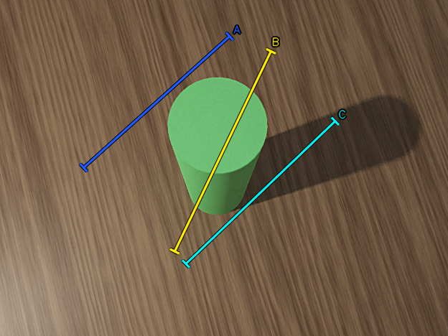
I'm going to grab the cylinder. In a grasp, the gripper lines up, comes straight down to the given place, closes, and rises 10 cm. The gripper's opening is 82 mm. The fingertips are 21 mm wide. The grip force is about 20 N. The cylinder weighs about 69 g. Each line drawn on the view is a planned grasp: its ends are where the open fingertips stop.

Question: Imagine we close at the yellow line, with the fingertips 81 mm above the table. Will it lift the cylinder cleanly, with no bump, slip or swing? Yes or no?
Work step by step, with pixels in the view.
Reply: Open fingertips: [174, 251] and [270, 51]
Way in: clear.
The fingers overlap it by 22 mm from their tips.
Width at the pads: 30 mm
Once gripped, the pads press on it head-on.
Weight: about 69 g
Center of mass: [216, 164], 3 mm horizontally from the middle of where it's gripped
The pads can hold that.
Answer: Yes
